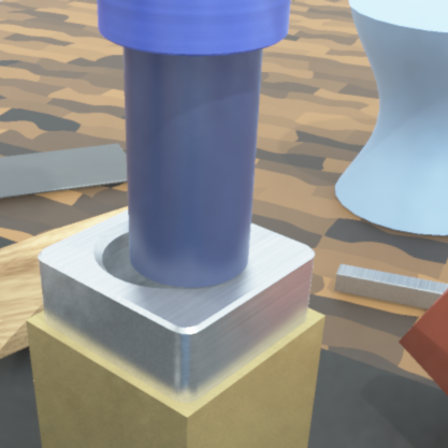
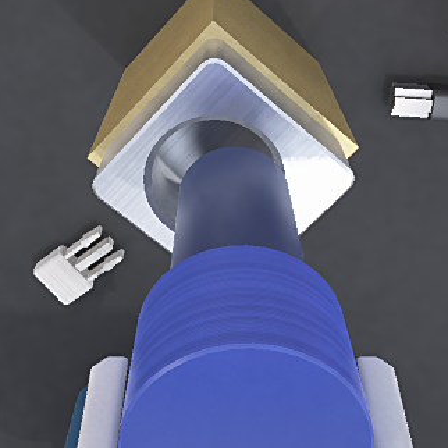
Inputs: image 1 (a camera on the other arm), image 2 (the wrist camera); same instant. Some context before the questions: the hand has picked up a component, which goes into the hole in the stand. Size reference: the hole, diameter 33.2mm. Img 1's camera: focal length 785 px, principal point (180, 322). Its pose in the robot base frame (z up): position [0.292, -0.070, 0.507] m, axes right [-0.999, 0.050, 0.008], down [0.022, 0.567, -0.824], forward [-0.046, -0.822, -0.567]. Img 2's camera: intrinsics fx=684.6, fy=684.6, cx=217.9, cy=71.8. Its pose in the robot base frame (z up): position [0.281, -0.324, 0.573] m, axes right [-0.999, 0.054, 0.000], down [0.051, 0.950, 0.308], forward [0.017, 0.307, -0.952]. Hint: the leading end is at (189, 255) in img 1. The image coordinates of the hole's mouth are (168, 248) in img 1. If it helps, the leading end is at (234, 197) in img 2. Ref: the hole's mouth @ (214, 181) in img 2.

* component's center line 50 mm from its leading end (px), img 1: (192, 46)
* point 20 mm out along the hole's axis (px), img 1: (168, 174)
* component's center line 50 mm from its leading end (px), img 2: (240, 322)
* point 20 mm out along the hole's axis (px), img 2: (214, 220)
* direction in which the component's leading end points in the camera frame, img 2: [0.00, -0.31, 0.95]
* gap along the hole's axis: 0.6 mm
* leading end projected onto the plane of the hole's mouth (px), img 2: (234, 196)
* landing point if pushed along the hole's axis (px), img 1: (189, 257)
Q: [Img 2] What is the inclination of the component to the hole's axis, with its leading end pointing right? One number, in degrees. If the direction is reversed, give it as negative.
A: 0
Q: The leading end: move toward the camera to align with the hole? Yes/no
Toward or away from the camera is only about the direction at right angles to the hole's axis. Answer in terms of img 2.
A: yes
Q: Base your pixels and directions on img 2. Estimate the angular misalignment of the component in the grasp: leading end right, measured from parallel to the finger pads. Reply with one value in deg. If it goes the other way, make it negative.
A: 0
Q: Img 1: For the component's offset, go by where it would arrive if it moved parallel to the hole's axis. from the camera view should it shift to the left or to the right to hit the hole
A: to the left
